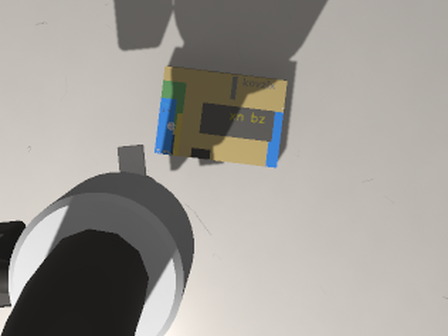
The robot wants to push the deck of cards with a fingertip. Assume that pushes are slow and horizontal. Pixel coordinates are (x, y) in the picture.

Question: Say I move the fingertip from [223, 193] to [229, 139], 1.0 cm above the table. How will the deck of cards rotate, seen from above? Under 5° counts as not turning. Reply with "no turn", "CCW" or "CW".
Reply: CCW
